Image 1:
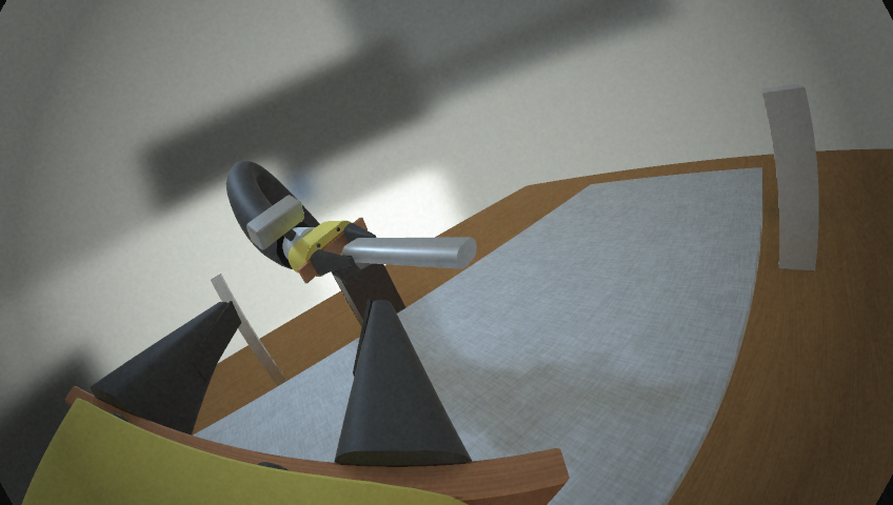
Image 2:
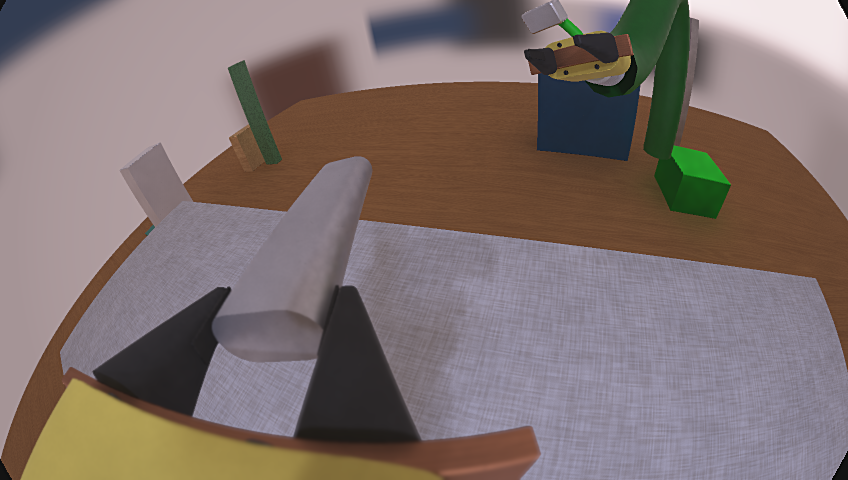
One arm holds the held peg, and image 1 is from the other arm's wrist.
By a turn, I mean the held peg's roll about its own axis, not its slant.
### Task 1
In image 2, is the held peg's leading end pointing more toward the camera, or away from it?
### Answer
away

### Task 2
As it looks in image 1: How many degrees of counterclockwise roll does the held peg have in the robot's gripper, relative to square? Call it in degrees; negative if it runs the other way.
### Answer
-9

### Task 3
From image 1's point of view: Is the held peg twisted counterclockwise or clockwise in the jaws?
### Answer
clockwise
